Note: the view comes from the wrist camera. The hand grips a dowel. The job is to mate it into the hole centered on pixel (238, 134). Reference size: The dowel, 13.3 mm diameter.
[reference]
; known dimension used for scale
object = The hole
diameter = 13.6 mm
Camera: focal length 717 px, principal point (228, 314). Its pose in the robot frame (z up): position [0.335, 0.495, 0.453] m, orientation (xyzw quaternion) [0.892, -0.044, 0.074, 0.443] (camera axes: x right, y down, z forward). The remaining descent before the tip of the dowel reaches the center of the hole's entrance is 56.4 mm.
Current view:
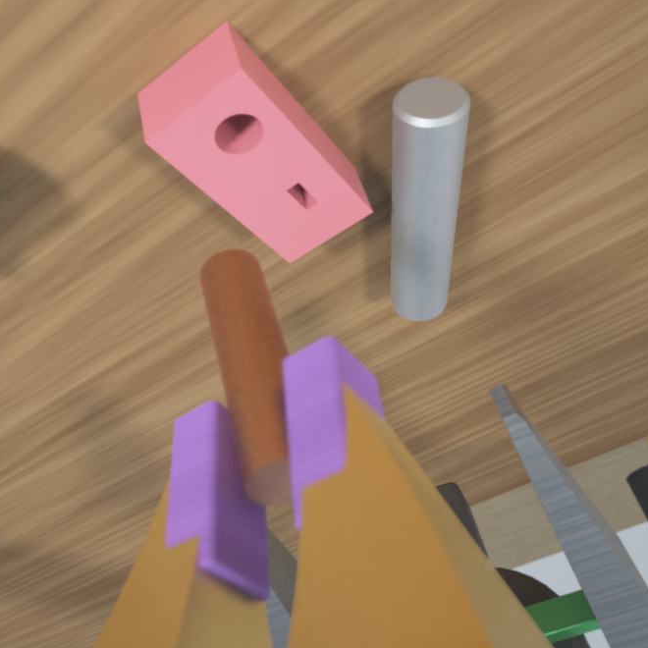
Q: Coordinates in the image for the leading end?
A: (230, 274)

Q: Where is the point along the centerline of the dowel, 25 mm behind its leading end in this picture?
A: (252, 357)

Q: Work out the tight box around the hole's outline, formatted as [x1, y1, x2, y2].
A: [214, 113, 263, 154]

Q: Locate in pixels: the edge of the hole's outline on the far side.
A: (243, 153)

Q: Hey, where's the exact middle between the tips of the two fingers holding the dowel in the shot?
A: (272, 400)

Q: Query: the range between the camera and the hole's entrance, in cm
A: 20.1 cm

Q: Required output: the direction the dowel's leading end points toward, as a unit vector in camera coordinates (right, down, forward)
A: [-0.17, -0.67, 0.72]

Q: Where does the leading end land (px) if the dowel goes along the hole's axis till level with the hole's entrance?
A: (193, 111)

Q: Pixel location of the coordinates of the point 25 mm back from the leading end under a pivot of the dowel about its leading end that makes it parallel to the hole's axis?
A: (252, 371)

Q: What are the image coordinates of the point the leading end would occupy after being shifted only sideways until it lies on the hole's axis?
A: (283, 293)

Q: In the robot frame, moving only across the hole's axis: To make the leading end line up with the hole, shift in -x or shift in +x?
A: +x

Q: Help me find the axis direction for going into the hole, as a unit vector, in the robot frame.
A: [0.00, 0.00, -1.00]

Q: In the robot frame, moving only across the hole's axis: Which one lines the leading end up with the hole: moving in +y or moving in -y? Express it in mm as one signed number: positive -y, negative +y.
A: 9

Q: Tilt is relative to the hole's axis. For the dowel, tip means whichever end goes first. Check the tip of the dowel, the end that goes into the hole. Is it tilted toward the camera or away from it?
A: Away from it

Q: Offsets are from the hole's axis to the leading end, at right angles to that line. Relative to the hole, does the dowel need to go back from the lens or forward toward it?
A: Back from the lens, 11 mm.

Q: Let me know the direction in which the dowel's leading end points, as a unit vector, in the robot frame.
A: [0.00, -0.17, -0.99]

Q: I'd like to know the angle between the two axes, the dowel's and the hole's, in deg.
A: 10
